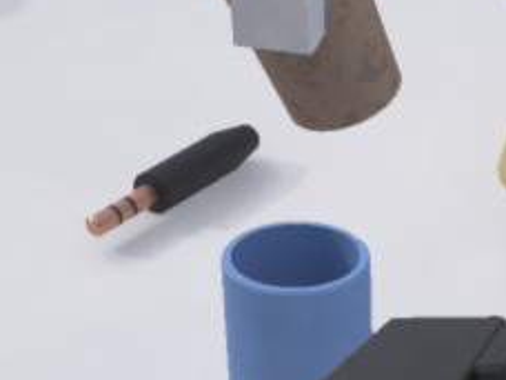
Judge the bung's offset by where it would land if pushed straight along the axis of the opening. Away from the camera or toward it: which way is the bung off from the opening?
toward
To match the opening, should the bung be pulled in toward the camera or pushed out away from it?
Pushed out
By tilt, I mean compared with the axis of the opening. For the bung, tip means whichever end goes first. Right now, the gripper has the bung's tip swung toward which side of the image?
Right
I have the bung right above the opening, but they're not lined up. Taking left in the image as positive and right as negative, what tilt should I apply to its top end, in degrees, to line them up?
-19°
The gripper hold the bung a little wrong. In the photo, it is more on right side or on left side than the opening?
Right side
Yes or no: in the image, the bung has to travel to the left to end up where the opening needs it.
Yes
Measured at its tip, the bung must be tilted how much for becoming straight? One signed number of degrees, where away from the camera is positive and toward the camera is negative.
-9°
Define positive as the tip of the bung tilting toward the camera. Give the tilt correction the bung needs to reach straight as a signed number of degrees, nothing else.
9
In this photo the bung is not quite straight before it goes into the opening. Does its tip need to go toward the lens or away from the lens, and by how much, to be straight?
Toward the lens, 9°
